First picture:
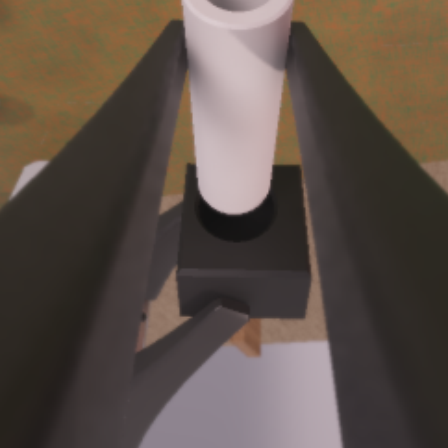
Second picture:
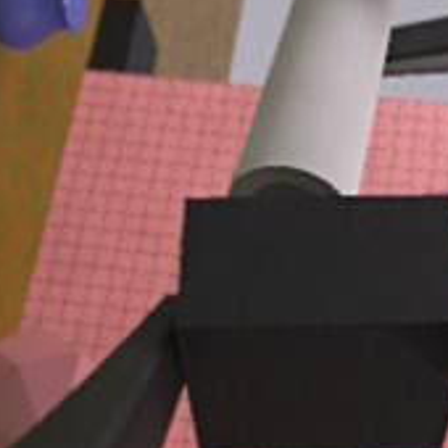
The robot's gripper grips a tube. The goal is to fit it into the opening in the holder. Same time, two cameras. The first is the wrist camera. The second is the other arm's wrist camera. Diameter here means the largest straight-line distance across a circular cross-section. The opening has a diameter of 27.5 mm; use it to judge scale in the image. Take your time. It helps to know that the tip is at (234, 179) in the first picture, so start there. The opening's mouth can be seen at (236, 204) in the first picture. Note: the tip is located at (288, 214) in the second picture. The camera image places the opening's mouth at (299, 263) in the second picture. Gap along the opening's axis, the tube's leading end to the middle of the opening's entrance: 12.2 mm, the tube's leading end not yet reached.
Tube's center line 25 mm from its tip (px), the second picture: (310, 133)
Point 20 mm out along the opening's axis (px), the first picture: (236, 169)
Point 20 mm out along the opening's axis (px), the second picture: (296, 190)
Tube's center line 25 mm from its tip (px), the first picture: (234, 143)
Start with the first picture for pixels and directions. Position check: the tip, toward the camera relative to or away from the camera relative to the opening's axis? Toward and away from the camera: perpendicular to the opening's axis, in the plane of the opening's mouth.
Away
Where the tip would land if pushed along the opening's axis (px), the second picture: (289, 260)
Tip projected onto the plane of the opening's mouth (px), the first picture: (233, 200)
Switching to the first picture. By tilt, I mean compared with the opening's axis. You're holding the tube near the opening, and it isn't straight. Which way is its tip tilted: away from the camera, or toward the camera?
away
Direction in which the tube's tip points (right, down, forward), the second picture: [-0.16, 0.78, -0.60]
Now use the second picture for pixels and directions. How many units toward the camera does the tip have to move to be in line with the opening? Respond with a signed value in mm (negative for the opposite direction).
-1
